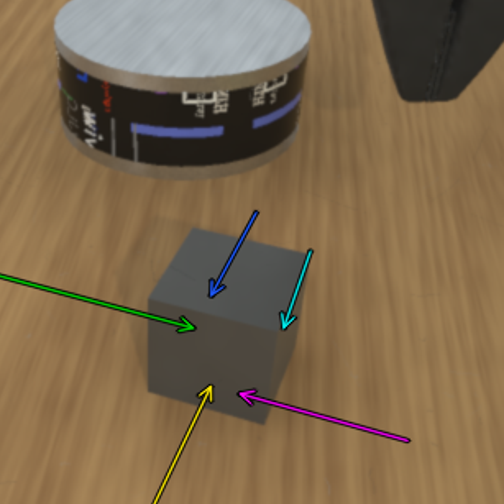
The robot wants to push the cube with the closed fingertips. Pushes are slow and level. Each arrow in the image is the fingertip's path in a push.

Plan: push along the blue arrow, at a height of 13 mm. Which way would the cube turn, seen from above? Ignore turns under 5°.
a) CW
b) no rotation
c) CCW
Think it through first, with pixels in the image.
The push goes from (256, 212) to (211, 295).
In the image, it goes mostly down.
The center of mass is at (227, 324). Projected to the push's height, it's at (227, 329).
The push's line passes left of the center of mass.
Pushing down, left of the center of mass, turns it counterclockwise.
Answer: c
